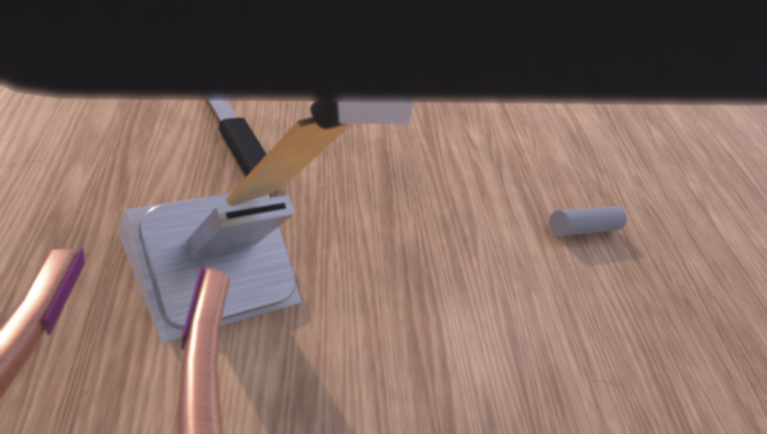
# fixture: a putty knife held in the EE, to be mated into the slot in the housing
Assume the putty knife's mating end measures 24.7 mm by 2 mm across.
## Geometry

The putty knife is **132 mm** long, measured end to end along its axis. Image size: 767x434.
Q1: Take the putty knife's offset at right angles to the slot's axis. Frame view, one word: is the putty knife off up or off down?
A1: up

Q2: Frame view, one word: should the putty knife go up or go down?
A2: down

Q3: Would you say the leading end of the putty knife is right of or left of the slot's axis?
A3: Left

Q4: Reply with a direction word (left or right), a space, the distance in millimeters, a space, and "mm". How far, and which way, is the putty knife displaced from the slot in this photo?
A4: left 5.5 mm

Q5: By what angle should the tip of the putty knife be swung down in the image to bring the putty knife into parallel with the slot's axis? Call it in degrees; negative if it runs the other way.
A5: 0

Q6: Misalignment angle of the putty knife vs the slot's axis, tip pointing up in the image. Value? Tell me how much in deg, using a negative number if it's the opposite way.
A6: 0

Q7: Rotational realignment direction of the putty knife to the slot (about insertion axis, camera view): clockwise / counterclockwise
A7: clockwise

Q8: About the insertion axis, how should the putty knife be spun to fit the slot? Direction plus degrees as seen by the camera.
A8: CW 9°

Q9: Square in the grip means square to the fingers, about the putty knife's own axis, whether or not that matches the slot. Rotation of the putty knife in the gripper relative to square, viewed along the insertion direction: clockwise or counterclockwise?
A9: Counterclockwise

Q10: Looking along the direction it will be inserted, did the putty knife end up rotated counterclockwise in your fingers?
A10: Yes

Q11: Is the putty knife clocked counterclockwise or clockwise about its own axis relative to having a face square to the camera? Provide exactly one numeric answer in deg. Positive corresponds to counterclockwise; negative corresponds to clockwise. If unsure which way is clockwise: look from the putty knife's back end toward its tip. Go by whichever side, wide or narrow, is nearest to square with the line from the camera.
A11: -24
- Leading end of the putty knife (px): [249, 199]
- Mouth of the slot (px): [256, 210]
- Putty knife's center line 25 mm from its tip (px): [273, 175]
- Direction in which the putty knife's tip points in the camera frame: [-0.52, 0.31, 0.79]
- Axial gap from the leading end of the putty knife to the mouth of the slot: 6.4 mm
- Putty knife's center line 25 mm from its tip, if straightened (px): [273, 175]
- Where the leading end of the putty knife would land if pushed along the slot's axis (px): [243, 205]
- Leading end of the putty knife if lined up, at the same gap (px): [262, 205]
